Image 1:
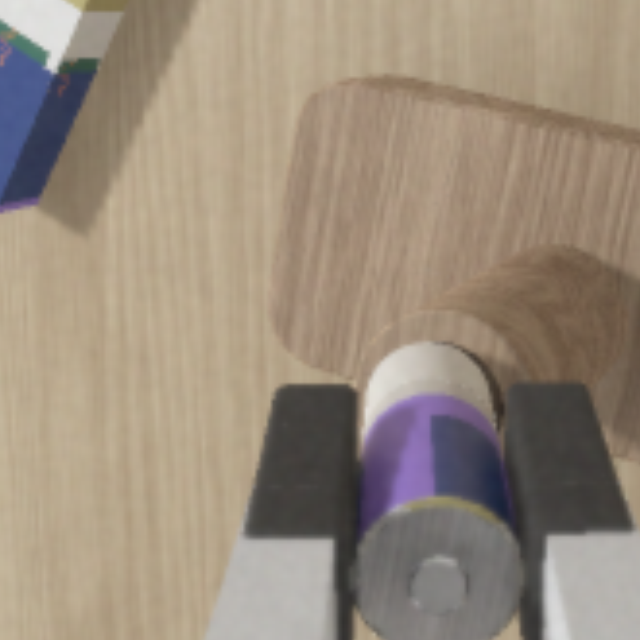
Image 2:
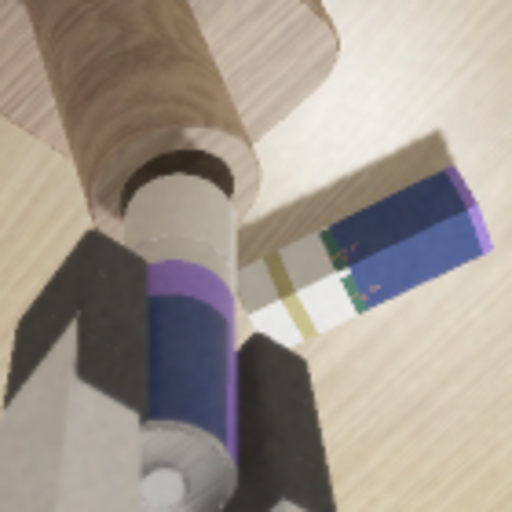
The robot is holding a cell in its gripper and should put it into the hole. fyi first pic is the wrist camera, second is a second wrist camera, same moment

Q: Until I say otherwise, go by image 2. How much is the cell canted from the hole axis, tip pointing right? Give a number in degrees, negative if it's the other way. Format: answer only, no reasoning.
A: 12

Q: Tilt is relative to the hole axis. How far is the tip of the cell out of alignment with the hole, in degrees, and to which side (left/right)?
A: 12 degrees, right

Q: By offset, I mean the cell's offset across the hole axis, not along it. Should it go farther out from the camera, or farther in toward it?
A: Farther in toward the camera, 1.2 mm.

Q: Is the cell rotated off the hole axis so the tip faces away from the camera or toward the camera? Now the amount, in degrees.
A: Away, 18°

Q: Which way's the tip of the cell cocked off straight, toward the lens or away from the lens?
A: Away
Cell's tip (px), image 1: (428, 400)
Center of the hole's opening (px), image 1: (442, 404)
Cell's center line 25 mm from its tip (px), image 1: (432, 475)
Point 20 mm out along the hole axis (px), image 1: (378, 454)
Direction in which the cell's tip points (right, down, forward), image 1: [-0.05, -0.23, 0.97]
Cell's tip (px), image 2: (180, 222)
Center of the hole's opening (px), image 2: (177, 195)
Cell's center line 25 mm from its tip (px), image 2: (173, 334)
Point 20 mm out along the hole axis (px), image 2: (218, 306)
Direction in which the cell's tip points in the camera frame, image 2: [0.05, -0.59, 0.81]
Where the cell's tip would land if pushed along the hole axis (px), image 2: (173, 204)
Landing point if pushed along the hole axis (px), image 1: (438, 393)

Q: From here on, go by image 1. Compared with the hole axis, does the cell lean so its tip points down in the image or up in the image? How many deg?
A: Up, 1°
